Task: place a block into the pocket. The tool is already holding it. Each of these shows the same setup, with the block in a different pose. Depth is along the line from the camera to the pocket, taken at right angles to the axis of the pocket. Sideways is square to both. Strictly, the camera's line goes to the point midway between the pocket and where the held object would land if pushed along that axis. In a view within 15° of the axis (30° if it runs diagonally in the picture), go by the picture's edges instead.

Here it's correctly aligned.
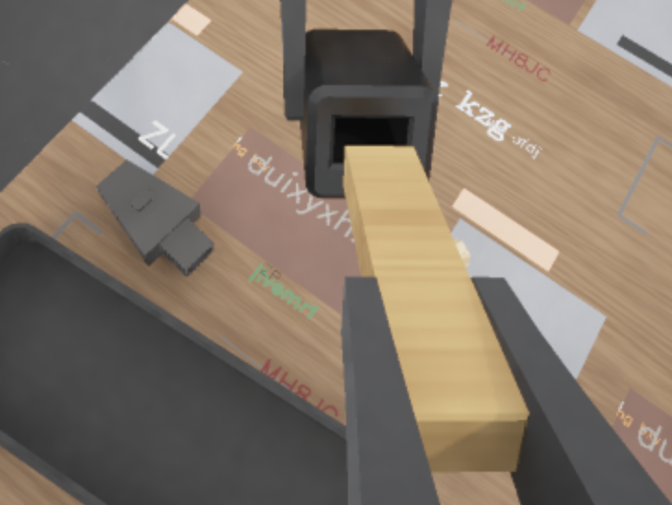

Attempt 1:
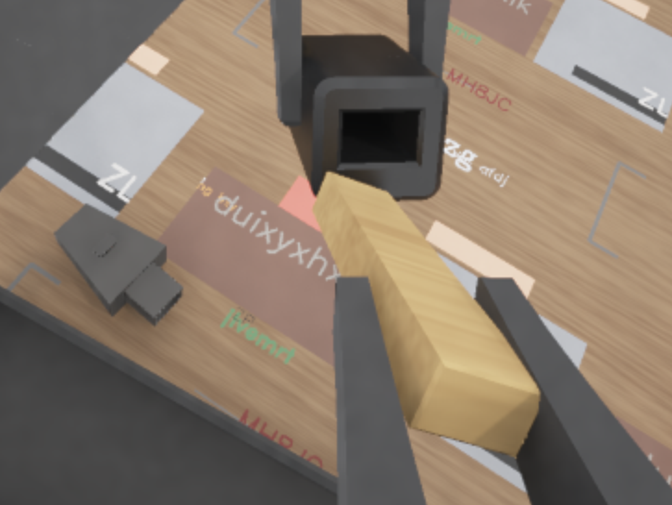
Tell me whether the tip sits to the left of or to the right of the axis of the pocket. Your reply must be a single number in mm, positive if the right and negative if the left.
-13
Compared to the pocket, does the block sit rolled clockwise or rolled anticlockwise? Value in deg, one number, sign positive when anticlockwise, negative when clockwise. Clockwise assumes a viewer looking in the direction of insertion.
-21
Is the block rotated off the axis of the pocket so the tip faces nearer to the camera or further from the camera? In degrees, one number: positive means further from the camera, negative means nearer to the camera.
4
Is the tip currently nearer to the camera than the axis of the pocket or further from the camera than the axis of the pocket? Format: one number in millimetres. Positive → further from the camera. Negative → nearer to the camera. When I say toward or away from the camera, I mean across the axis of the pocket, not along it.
9
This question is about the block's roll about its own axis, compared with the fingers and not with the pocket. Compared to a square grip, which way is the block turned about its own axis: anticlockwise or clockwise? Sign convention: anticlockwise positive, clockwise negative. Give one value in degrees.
-20
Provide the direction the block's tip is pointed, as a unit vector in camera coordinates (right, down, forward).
[-0.13, -0.23, 0.96]

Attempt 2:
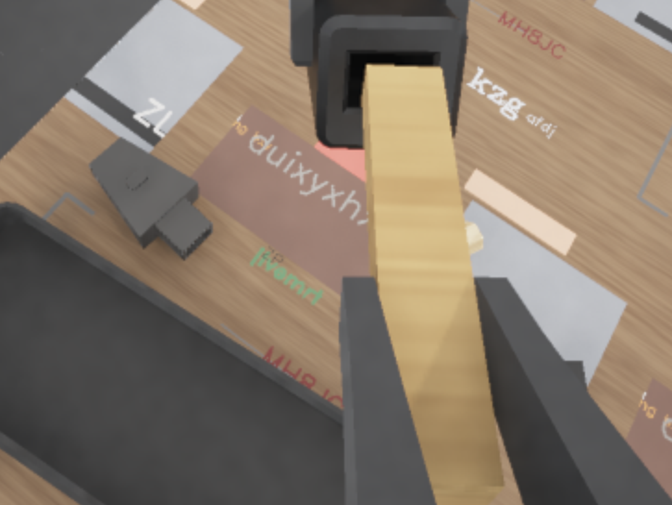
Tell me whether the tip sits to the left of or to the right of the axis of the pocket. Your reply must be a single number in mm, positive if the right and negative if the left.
2
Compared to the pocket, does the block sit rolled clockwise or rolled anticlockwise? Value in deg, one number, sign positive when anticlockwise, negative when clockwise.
0
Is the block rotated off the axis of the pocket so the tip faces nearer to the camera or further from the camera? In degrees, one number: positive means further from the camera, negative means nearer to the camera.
-22
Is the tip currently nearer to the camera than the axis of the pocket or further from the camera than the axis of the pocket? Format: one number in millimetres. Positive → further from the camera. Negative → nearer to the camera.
0
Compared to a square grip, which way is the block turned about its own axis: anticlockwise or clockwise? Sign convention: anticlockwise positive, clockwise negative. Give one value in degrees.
1
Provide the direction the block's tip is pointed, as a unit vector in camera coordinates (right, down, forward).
[0.03, -0.76, 0.65]
